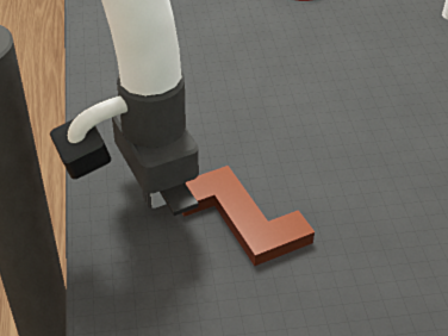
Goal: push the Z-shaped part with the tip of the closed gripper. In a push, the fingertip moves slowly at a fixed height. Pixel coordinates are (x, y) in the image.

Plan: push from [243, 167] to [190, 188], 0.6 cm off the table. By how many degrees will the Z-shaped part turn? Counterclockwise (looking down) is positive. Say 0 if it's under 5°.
38
